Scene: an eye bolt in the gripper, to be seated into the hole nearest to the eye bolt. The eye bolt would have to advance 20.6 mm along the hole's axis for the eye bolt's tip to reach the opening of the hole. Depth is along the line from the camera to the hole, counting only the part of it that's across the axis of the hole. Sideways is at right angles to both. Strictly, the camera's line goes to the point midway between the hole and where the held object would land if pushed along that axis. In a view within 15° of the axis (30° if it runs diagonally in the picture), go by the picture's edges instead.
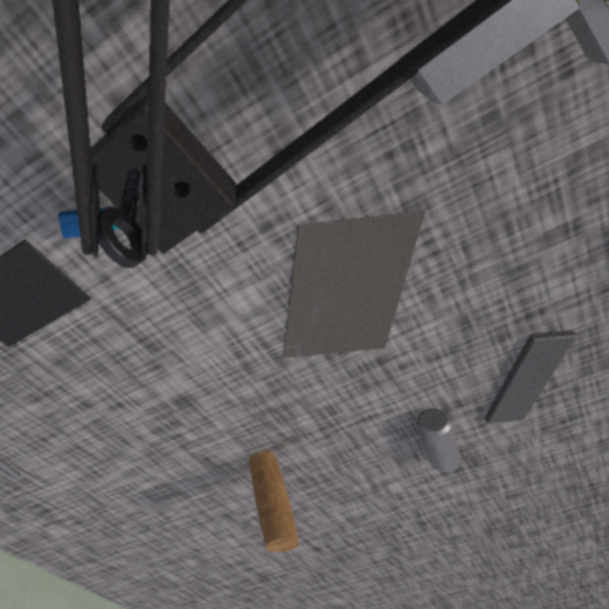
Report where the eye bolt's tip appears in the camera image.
(135, 174)

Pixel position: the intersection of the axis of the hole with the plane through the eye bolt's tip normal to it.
(125, 169)

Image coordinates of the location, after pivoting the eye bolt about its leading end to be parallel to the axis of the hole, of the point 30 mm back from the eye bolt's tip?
(113, 225)

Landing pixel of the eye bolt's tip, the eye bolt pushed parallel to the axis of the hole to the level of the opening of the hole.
(147, 147)

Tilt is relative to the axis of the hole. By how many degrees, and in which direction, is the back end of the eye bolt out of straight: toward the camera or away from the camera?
5.5°, away from the camera

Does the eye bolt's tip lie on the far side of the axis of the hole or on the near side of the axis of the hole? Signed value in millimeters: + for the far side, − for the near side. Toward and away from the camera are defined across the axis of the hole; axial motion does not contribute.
0

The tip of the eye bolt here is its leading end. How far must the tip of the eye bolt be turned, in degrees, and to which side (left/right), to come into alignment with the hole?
6.3 degrees, right

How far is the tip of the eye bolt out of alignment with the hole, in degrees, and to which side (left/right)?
6.3 degrees, left
